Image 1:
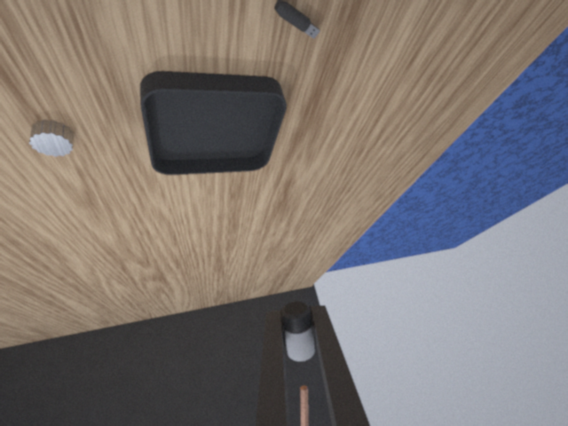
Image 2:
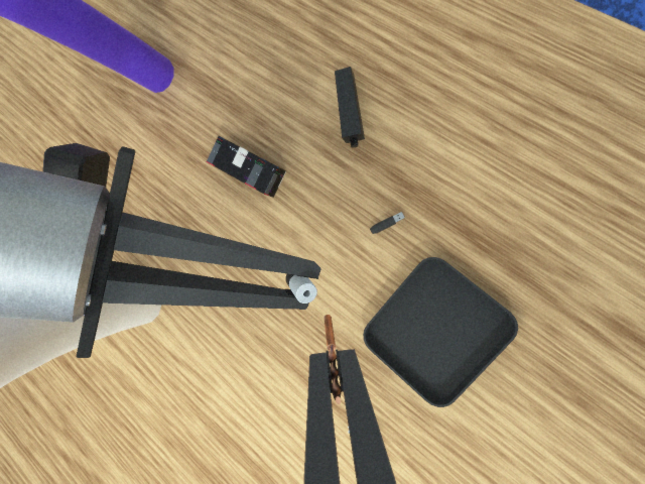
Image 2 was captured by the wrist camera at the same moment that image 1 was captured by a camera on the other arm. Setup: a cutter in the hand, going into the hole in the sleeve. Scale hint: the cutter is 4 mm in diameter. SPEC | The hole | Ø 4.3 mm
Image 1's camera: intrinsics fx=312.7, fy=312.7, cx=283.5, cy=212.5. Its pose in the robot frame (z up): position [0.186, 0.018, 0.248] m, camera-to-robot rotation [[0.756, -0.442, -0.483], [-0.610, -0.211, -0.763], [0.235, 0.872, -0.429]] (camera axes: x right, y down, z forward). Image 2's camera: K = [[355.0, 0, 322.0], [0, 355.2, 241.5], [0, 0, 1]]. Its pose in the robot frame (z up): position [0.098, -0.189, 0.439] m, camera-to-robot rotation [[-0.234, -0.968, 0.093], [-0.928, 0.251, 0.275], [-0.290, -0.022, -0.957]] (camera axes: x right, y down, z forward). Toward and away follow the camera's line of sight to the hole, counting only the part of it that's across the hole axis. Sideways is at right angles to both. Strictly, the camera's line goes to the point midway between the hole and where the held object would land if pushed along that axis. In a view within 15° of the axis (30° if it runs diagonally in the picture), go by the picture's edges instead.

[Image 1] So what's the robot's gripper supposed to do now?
Tilt the cutter's tail end 7 degrees to the right and 16 degrees away from the viewer, pivoting on its leading end. Move the cutter 0.9 mm to the right and 3.4 mm toward the viewer. Then guide it straight in.
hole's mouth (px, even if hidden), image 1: [301, 351]
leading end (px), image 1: [304, 387]
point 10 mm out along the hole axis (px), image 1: [303, 368]
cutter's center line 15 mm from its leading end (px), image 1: [304, 416]
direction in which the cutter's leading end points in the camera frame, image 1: [-0.02, -1.00, 0.00]
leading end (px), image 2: [327, 317]
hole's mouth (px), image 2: [306, 293]
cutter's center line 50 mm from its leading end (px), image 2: [336, 386]
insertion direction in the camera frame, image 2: [-0.36, -0.31, 0.88]
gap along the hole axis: 25.1 mm
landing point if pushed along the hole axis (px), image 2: [311, 296]
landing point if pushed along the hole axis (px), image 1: [298, 347]
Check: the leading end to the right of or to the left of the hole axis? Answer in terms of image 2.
right
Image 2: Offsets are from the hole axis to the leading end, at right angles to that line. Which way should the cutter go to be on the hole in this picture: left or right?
left
